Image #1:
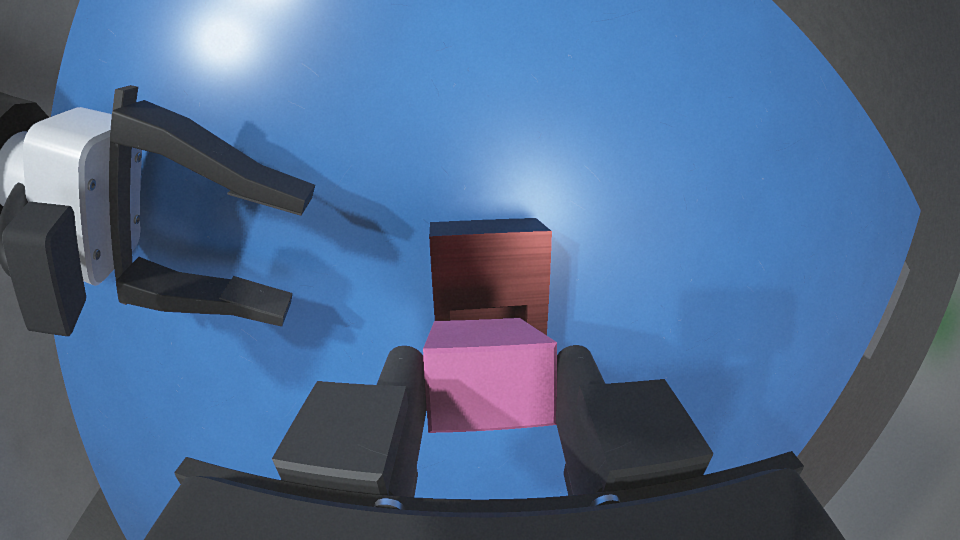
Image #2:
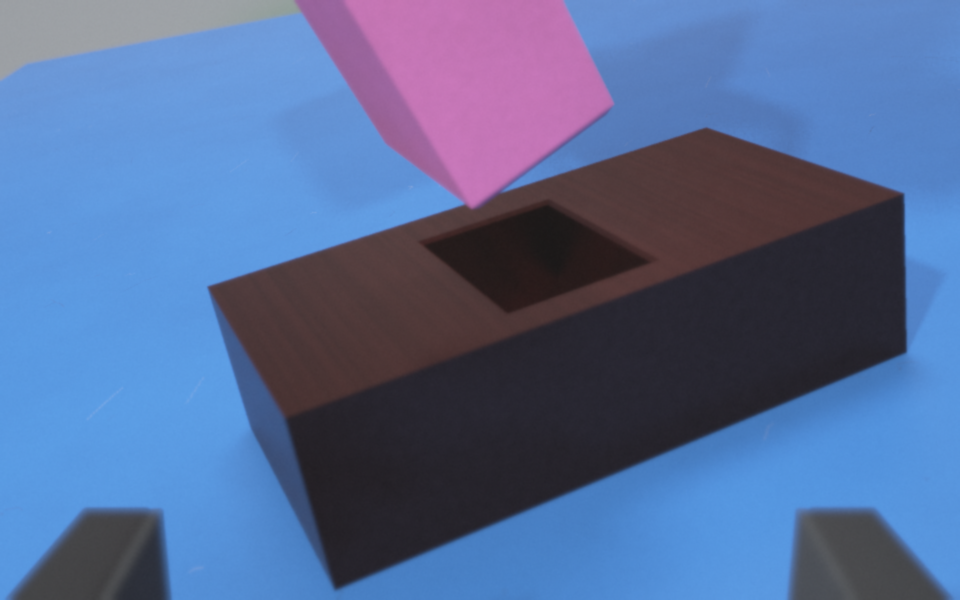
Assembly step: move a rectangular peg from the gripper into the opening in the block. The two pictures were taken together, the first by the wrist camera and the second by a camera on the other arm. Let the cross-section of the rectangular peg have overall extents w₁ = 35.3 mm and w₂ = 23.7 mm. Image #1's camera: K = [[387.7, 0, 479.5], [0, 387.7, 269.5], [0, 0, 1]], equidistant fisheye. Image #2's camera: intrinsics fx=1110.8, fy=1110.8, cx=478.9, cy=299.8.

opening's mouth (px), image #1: (488, 331)
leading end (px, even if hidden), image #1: (477, 347)
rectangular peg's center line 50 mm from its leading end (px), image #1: (488, 379)
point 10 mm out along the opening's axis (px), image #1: (491, 342)
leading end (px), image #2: (493, 132)
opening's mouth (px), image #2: (530, 250)
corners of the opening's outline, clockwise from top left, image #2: (422, 241), (547, 200), (653, 259), (509, 311)
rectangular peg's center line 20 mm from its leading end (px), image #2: (426, 15)
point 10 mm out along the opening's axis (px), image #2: (520, 192)
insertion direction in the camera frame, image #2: [0.17, 0.89, 0.42]
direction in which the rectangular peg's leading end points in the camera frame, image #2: [0.46, 0.72, 0.52]
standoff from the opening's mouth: 2.3 cm
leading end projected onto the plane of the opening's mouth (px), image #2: (519, 274)
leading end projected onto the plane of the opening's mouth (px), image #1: (472, 322)

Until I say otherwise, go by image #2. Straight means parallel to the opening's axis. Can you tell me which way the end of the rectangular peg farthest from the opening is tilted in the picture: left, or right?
Left

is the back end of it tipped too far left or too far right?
left

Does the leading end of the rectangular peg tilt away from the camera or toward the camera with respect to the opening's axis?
away

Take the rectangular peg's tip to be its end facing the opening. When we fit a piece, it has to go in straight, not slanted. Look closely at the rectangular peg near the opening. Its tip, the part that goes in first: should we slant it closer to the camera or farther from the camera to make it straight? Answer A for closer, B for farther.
A

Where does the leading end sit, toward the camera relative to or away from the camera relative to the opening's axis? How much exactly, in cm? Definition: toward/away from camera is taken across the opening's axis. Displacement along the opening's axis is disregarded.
toward, 0.9 cm

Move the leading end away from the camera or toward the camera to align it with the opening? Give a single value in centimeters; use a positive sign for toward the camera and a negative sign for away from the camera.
-0.9

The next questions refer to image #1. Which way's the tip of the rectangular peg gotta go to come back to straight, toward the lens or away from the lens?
Toward

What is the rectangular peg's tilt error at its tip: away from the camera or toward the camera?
The tip is off by 20.1° away from the camera.
